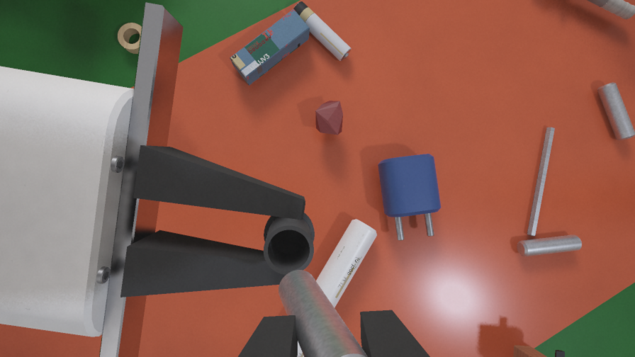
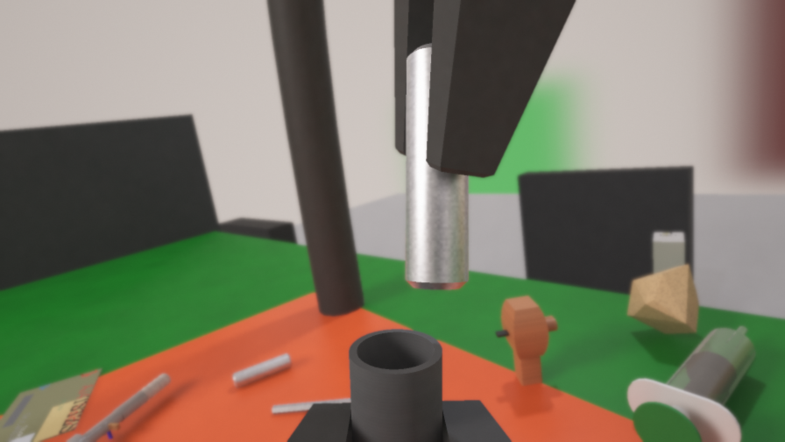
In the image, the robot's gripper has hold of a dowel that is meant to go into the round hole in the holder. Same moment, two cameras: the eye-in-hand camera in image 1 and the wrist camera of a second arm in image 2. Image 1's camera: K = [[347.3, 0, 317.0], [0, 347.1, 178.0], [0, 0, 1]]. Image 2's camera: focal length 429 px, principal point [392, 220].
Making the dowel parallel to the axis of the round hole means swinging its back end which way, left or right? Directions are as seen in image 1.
Left
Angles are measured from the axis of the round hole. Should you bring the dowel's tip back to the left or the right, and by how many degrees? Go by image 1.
The right, 13°
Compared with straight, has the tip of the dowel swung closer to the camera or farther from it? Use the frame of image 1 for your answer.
closer
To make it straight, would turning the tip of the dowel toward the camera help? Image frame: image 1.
No
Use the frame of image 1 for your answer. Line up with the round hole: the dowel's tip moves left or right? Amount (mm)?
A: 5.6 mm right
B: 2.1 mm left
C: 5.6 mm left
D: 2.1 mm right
B
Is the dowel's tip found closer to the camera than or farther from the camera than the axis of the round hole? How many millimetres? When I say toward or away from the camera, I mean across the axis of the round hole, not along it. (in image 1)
7.4 mm farther
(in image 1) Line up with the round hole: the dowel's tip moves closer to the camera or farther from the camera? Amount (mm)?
7.4 mm closer
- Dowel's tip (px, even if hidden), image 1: [296, 286]
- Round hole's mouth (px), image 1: [288, 250]
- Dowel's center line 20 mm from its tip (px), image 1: [317, 325]
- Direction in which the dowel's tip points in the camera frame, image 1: [-0.29, -0.14, 0.95]
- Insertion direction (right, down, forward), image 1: [-0.07, -0.08, 0.99]
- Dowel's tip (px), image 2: [436, 287]
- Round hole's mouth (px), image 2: [395, 349]
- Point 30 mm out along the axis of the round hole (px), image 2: [391, 160]
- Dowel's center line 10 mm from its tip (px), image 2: [436, 226]
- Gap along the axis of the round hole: 9.1 mm
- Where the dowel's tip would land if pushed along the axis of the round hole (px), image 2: [436, 339]
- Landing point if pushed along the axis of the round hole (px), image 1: [295, 274]
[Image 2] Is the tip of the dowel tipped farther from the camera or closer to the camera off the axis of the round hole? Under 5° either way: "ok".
Closer
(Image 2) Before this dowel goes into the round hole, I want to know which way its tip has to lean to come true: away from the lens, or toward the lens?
Away from the lens
